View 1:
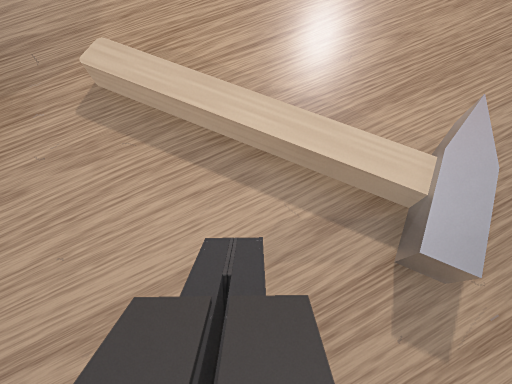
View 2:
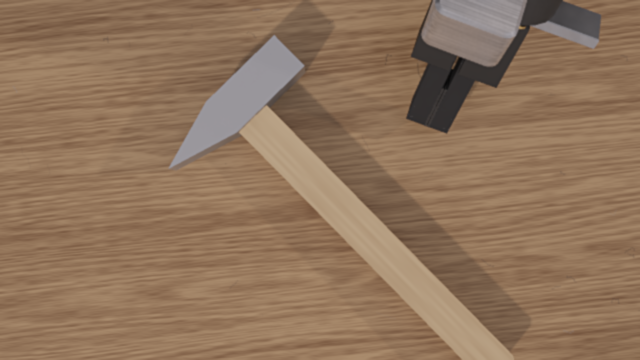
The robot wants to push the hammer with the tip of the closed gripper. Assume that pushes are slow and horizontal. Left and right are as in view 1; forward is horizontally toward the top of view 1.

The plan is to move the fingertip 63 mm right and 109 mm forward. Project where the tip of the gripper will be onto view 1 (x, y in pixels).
[349, 62]

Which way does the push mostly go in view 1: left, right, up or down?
up

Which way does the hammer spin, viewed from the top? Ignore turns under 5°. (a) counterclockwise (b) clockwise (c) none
b

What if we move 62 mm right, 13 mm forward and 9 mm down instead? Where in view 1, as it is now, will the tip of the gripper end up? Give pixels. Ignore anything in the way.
[366, 232]
